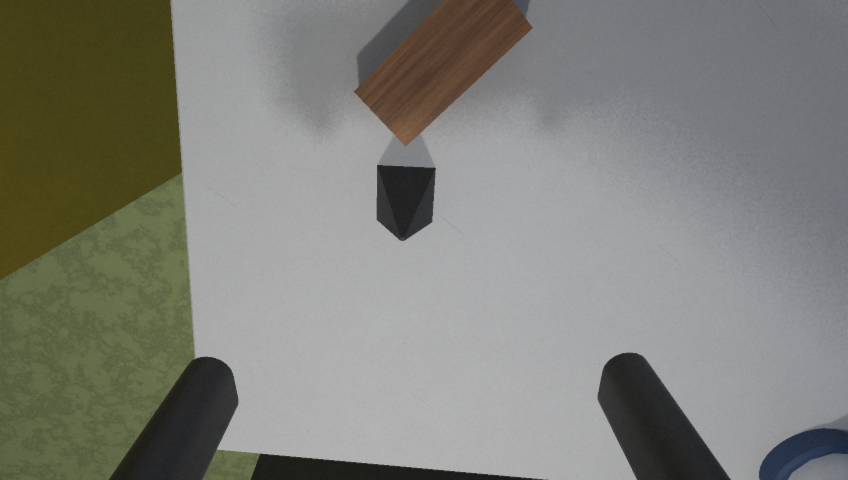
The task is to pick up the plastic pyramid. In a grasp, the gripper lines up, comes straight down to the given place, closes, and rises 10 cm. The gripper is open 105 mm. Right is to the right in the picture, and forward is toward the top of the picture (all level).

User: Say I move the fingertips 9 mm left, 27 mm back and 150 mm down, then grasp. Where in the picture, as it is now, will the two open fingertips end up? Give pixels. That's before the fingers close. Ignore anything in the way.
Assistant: (315, 249) and (488, 248)

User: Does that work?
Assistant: No.
